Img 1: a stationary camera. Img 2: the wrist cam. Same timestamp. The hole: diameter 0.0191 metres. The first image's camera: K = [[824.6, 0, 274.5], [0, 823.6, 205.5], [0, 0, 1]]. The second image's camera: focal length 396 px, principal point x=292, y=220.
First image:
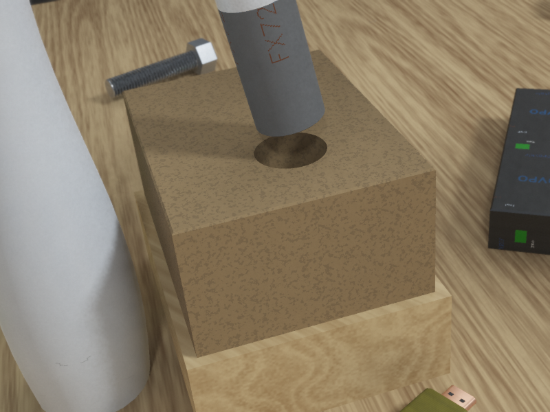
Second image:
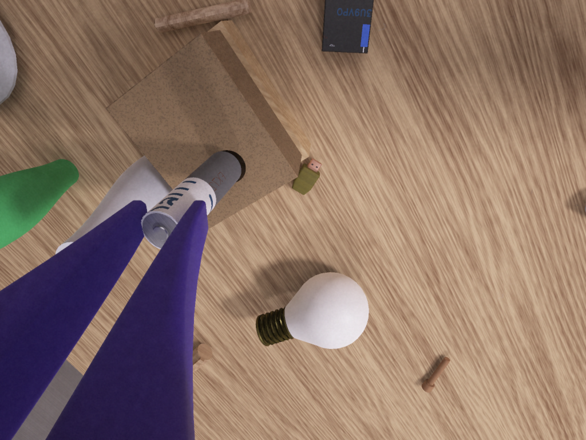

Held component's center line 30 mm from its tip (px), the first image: x=258, y=9
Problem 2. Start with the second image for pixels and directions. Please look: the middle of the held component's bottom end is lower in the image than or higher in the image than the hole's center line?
Higher
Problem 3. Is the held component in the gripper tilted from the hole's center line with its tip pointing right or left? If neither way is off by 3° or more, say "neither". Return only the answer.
Right
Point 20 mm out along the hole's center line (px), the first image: x=283, y=79
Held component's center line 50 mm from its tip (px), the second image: x=180, y=213
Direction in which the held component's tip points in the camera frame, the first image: [0.26, 0.81, 0.53]
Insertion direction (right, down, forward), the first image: [0.10, 0.84, 0.54]
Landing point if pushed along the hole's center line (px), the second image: x=228, y=162
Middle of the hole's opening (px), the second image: x=228, y=167
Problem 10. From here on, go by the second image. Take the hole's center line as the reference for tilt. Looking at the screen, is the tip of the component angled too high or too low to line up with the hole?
Too high
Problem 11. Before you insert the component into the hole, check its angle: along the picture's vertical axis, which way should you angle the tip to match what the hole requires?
Down
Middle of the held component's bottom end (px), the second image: x=225, y=167
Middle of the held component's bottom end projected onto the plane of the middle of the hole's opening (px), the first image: x=293, y=145
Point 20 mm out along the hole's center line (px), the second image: x=219, y=180
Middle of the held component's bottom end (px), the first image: x=290, y=118
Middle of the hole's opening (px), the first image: x=290, y=149
